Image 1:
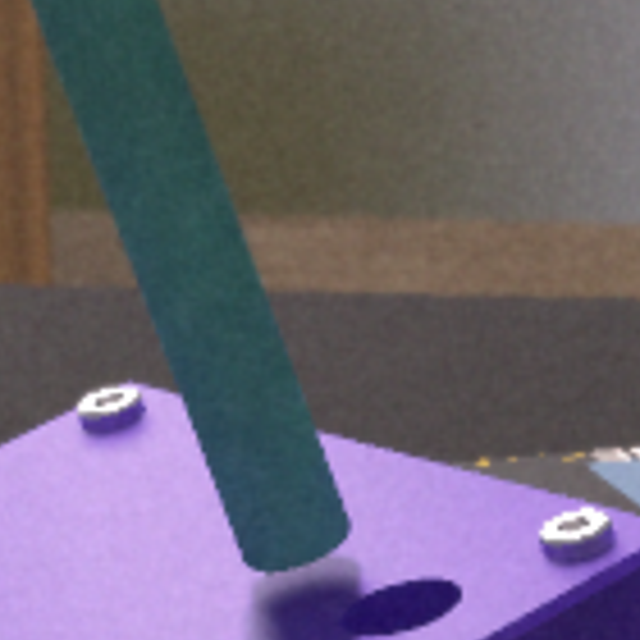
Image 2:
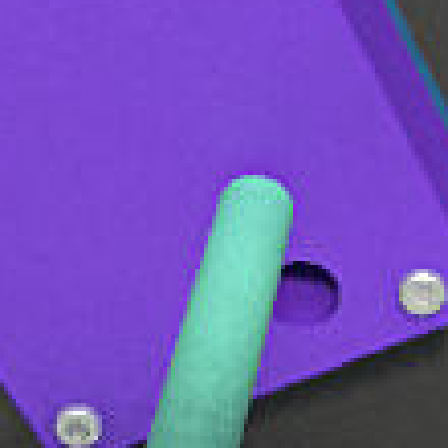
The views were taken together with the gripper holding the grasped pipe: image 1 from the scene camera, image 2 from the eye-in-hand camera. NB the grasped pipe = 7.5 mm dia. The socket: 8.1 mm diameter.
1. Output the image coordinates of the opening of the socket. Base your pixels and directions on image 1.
[401, 607]
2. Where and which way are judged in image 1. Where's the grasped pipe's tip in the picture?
[297, 542]
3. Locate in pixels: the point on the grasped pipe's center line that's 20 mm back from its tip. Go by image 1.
[199, 280]
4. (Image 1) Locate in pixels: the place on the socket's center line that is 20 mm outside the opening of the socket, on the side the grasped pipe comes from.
[325, 326]
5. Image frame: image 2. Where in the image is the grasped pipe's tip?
[256, 209]
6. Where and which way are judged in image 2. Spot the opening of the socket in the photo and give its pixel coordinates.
[301, 294]
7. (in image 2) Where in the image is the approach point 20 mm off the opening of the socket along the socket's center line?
[293, 407]
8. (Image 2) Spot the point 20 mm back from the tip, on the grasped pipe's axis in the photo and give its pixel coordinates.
[225, 327]
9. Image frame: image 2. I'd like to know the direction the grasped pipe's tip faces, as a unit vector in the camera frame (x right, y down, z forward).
[0.09, -0.57, 0.82]
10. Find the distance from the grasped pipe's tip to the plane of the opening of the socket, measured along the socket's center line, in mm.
2.0
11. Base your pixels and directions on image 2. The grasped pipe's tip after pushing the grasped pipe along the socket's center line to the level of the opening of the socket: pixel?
[257, 199]
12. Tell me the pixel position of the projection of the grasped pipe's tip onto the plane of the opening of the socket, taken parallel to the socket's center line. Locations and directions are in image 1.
[304, 569]
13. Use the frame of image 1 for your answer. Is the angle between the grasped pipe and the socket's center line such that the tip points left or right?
Right
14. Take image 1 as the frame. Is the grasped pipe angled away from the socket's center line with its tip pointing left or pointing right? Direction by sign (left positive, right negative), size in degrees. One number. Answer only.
-4
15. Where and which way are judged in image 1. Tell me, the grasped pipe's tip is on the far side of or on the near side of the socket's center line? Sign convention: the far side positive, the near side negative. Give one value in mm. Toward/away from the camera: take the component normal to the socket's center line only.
10.5
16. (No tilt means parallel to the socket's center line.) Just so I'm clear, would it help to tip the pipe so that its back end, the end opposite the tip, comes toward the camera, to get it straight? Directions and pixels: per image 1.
No
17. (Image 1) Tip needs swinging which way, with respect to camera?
Toward the camera.
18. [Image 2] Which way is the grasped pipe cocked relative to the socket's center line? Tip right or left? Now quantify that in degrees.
4° right
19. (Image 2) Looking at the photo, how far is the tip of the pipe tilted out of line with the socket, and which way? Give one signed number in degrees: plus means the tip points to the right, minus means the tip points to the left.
4°
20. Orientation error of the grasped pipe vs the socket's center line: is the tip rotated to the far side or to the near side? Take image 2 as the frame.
Near side
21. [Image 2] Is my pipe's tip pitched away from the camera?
No.
